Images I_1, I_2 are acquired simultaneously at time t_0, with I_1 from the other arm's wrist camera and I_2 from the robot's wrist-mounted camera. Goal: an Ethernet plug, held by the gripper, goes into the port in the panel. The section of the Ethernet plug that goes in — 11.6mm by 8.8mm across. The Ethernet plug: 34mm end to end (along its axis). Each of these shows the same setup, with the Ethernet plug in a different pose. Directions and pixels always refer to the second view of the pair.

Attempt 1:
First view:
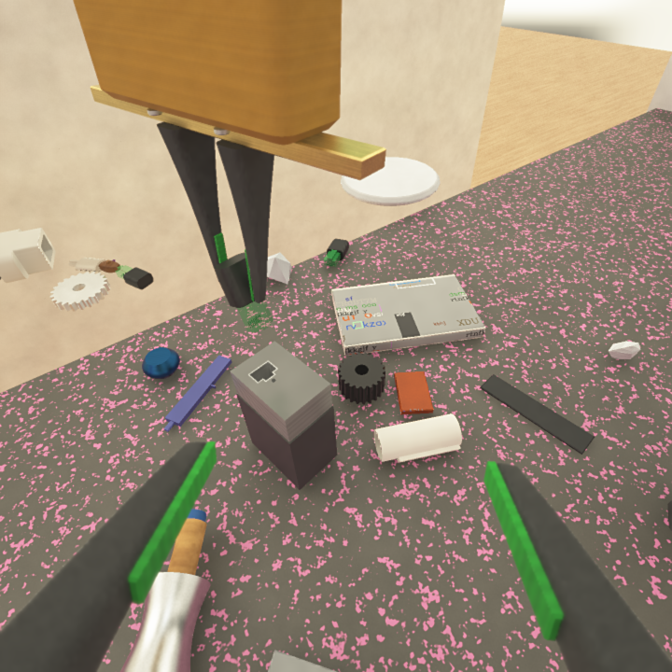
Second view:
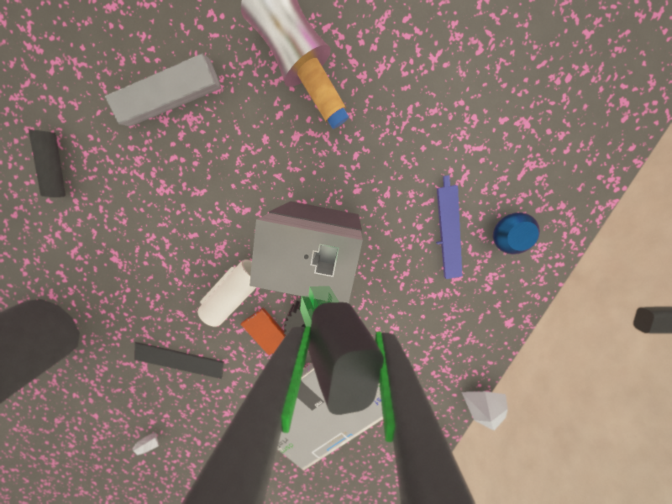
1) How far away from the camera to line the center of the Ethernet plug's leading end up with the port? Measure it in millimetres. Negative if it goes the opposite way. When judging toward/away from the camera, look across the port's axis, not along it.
-5
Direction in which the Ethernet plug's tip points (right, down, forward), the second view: [-0.30, -0.34, 0.89]
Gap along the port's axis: 29 mm

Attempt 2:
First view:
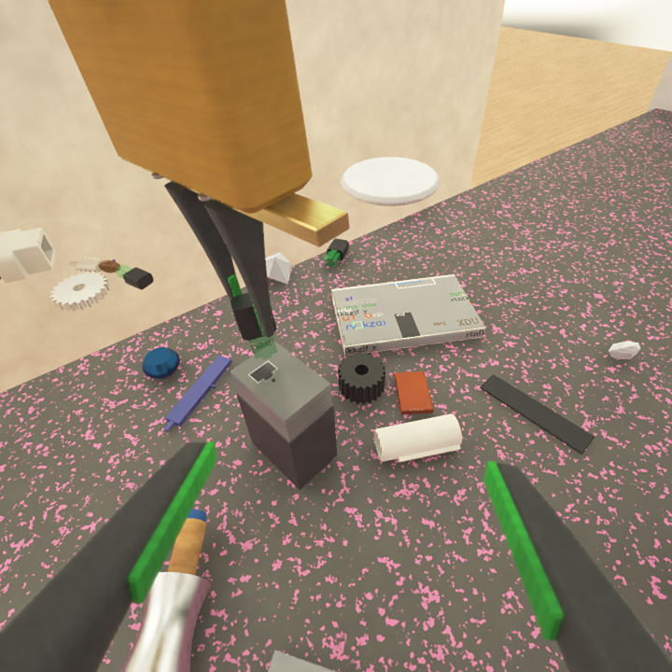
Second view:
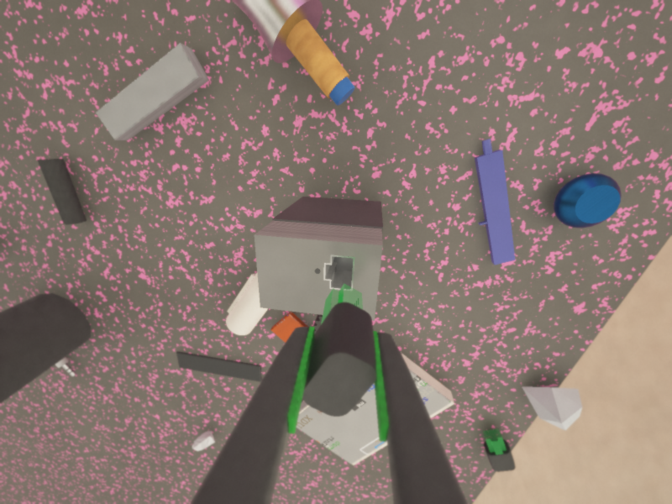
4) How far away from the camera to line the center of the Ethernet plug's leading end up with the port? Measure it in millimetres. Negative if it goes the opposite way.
-5
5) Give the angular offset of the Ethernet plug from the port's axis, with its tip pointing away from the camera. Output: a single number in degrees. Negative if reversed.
2
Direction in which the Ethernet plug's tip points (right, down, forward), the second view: [0.06, -0.35, 0.94]
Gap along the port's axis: 10 mm

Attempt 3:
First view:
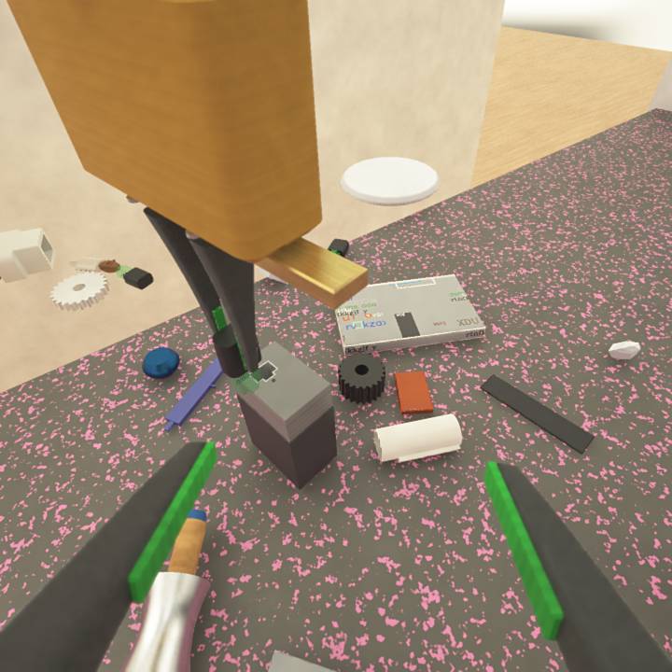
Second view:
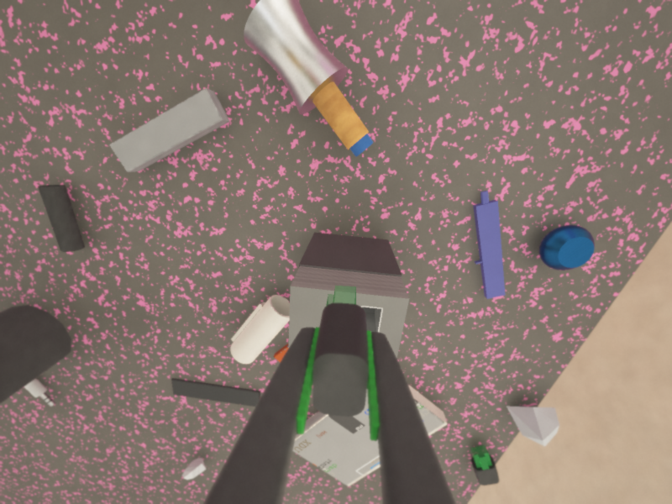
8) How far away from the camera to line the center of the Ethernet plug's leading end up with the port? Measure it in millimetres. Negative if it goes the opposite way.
16
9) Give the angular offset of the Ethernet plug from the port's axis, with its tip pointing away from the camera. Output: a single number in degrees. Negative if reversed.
0
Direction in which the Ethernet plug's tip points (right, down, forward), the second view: [0.06, -0.35, 0.94]
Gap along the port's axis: 12 mm

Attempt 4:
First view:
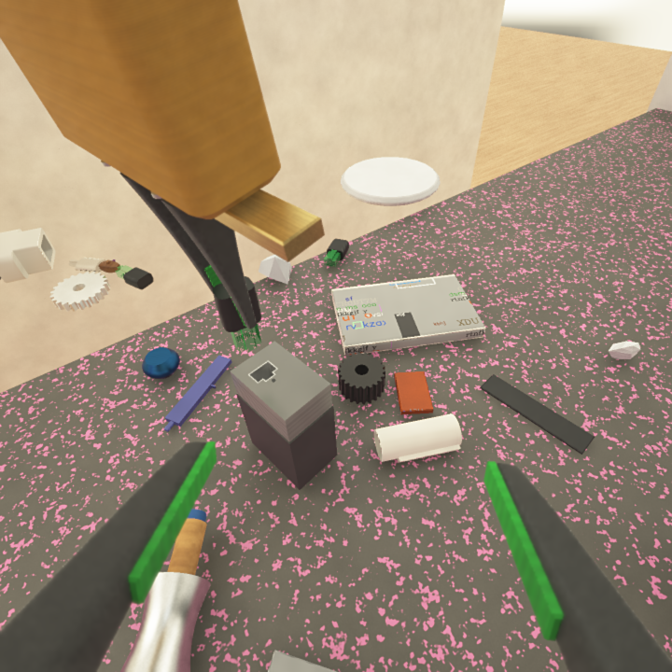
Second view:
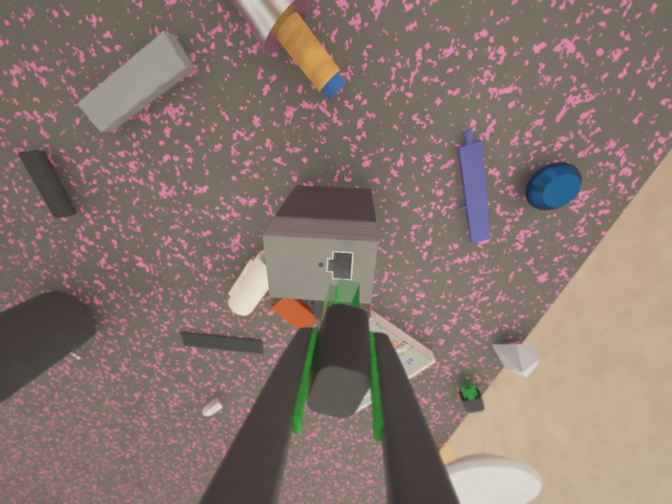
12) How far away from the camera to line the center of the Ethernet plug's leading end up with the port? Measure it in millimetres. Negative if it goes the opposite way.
4
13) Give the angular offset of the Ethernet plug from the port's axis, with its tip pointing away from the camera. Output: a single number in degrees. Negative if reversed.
0
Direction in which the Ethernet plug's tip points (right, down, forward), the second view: [0.07, -0.49, 0.87]
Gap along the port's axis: 23 mm
